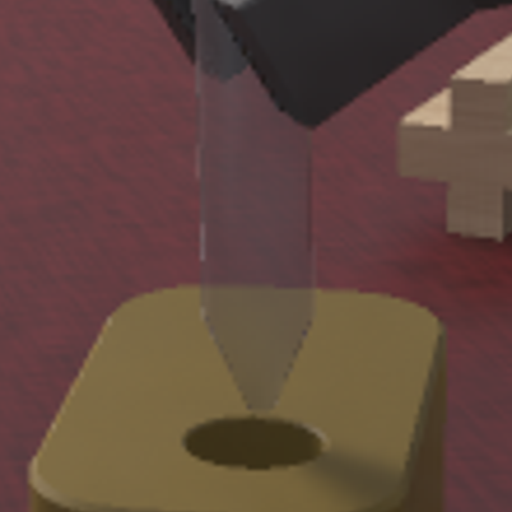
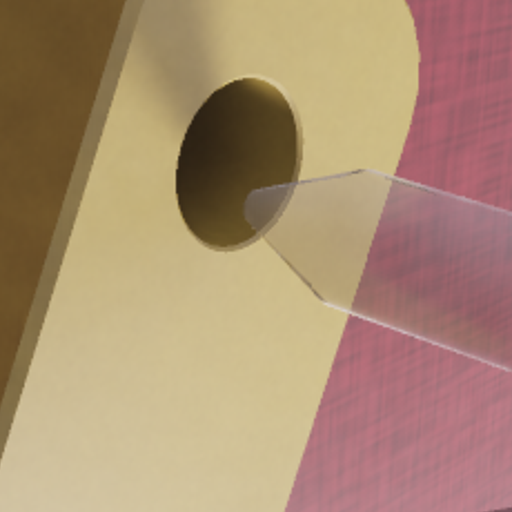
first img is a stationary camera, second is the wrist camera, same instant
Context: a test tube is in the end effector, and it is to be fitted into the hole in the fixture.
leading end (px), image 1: (260,407)
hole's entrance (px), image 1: (254,441)
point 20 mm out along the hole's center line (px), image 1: (255,239)
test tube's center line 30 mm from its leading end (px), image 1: (253,102)
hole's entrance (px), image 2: (242,164)
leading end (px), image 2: (255,206)
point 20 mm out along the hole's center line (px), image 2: (457,237)
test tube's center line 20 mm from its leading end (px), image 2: (477,280)
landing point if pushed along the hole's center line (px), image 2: (230,197)
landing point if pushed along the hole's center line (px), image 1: (260,431)
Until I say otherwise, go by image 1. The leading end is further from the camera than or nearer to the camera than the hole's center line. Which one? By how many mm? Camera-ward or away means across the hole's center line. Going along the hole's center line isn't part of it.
further, 2.6 mm
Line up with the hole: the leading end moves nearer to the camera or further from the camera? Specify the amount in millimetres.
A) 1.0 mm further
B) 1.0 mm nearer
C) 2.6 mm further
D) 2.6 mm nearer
D
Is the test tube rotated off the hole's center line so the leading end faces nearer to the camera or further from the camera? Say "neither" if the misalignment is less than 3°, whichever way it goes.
neither
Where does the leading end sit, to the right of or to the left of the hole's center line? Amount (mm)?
right, 0.5 mm
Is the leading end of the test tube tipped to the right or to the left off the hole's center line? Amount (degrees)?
right, 1°
